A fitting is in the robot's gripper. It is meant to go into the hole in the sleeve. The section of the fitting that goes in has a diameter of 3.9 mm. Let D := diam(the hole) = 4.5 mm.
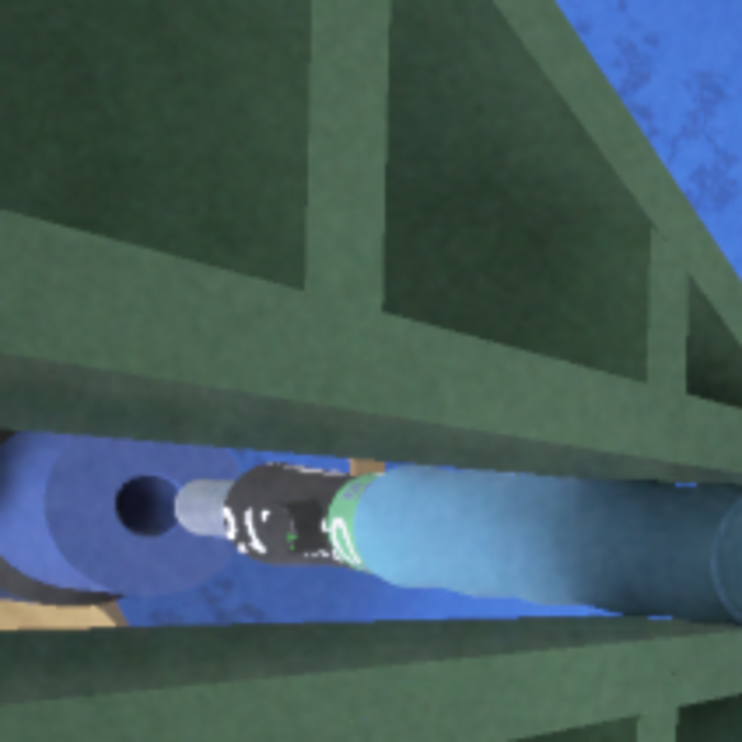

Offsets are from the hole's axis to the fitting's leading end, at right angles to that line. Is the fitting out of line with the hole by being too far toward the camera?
Yes
